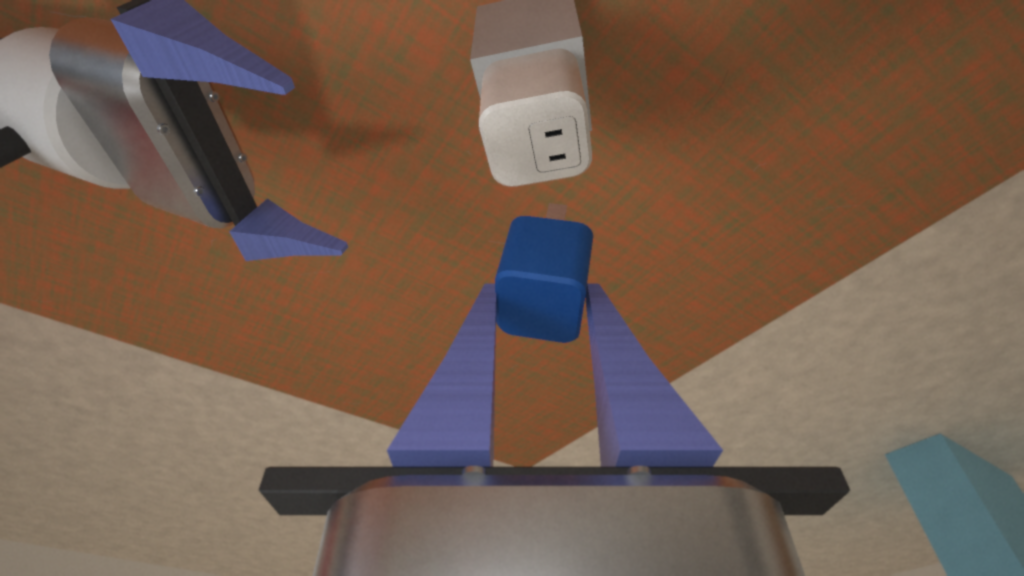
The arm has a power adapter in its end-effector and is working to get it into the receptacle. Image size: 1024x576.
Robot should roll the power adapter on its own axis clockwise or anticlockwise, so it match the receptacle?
anticlockwise
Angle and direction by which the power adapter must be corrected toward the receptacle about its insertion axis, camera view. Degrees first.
12° counterclockwise
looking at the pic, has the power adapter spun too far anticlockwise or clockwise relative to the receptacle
clockwise
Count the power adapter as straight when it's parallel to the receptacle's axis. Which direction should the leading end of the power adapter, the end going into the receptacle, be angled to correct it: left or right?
left
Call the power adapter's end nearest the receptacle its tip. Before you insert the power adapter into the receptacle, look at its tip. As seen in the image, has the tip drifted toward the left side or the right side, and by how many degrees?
The right side, 11 degrees
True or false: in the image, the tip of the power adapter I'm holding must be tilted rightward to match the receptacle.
False
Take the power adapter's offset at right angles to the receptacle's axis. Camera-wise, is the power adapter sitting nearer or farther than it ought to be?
nearer
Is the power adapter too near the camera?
Yes
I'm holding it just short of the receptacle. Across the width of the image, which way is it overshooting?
To the left.
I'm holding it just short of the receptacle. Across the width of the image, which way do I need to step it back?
To the right.
